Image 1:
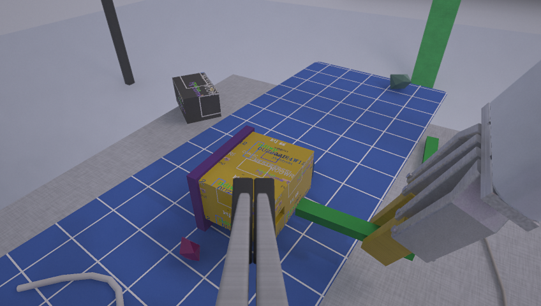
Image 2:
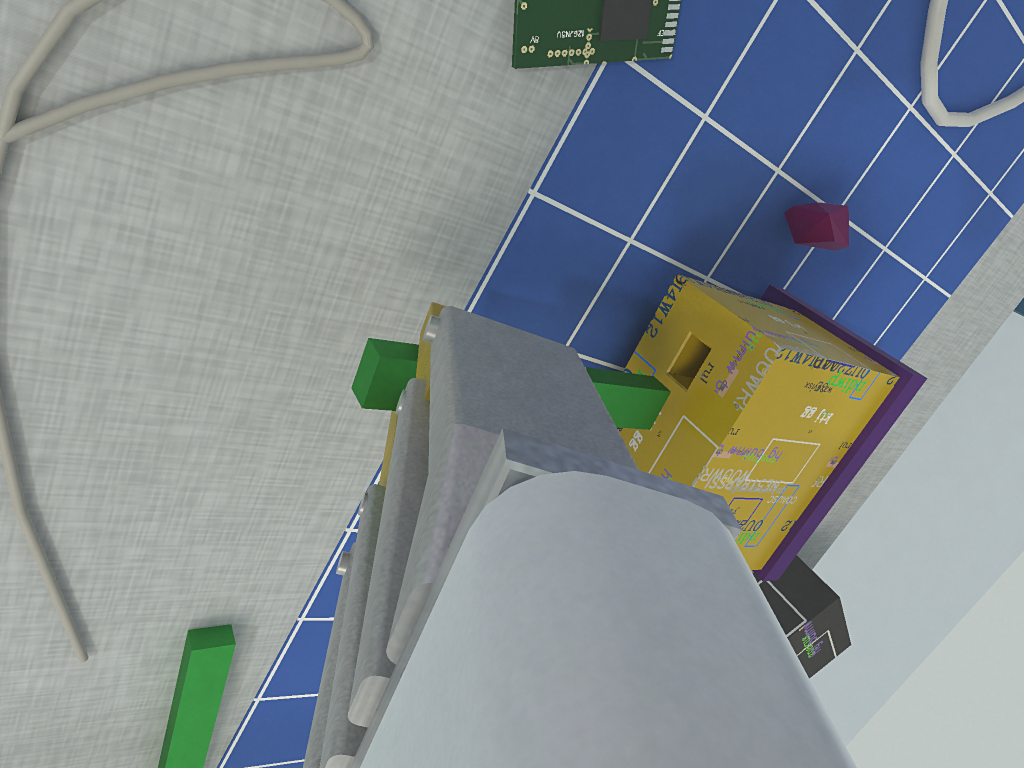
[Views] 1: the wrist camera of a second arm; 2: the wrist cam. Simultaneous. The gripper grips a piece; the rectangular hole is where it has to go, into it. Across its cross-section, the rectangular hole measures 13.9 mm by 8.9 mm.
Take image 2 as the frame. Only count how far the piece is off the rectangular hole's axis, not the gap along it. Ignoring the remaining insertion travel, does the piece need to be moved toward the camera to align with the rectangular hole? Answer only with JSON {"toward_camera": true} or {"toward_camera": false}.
{"toward_camera": true}
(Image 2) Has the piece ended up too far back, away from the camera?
Yes
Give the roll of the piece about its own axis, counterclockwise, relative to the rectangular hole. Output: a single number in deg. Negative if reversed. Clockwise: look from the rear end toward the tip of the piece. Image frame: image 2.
0
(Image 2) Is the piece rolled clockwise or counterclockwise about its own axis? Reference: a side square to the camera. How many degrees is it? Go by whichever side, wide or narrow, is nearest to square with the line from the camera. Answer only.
Clockwise, 29°
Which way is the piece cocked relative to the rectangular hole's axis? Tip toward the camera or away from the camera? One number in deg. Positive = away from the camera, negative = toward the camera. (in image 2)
-1
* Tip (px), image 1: (298, 206)
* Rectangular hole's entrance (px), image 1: (280, 215)
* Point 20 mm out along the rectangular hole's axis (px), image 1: (303, 225)
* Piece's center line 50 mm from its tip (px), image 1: (360, 229)
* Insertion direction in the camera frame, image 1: [-0.86, -0.29, 0.41]
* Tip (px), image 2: (652, 403)
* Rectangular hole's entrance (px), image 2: (688, 361)
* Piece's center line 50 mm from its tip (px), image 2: (510, 388)
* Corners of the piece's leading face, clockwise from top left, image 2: (654, 376), (671, 391), (650, 429), (634, 413)
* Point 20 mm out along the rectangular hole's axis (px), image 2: (640, 351)
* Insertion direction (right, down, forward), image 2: [0.80, 0.12, 0.59]
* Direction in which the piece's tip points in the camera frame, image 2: [0.82, 0.09, 0.57]
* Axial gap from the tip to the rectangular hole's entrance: 9.6 mm
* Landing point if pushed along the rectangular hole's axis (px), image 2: (674, 406)
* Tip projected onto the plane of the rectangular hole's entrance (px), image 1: (288, 201)
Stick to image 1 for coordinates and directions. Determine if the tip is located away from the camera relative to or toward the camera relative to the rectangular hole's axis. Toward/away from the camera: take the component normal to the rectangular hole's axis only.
Away
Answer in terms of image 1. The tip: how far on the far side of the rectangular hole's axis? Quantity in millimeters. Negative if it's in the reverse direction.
+5.5
